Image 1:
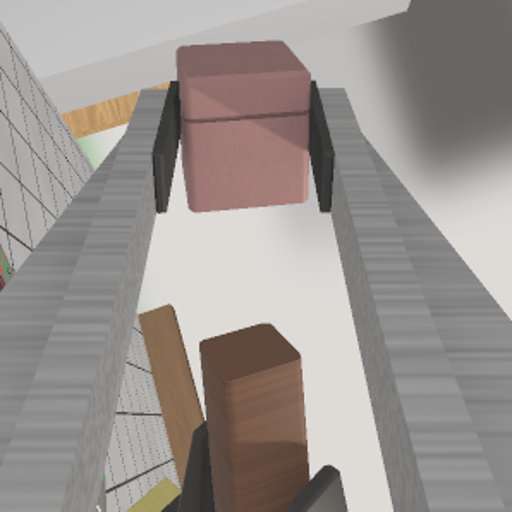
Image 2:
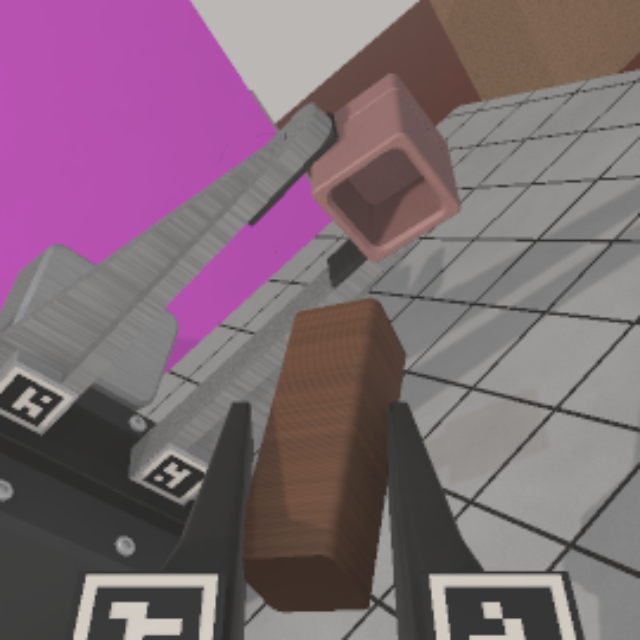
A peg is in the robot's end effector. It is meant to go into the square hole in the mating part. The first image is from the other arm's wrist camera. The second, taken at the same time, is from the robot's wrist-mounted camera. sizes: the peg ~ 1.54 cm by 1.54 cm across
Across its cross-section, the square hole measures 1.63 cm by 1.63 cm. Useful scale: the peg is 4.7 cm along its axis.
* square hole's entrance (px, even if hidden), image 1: [241, 181]
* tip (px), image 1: [248, 349]
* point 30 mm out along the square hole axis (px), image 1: [244, 314]
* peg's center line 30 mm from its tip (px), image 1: [260, 492]
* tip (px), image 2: [351, 336]
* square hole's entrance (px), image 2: [387, 202]
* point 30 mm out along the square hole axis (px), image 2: [398, 305]
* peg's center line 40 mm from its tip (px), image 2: [309, 541]
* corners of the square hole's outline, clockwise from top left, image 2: [326, 196], [399, 147], [447, 208], [376, 252]
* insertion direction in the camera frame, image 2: [0.00, -0.72, 0.69]
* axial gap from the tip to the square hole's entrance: 29.9 mm
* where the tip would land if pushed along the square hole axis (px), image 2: [345, 233]
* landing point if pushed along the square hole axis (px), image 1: [245, 208]

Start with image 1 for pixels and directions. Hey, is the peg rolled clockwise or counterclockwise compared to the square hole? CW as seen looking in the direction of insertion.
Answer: clockwise

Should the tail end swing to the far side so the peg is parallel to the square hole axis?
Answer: yes

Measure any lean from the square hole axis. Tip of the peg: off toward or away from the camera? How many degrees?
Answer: Away, 11°

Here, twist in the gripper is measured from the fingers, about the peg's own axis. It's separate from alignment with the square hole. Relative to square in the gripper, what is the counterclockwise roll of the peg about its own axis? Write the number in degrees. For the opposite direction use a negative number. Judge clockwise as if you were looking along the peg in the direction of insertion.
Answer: 25

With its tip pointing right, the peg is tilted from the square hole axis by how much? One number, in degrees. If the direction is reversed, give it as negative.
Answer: -4

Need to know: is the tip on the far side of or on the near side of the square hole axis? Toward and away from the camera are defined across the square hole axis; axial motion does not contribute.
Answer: near side

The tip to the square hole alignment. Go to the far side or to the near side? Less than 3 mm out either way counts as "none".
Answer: far side

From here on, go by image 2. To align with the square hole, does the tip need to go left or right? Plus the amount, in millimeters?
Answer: right, 8.3 mm

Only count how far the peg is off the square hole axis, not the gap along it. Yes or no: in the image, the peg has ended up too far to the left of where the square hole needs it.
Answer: Yes
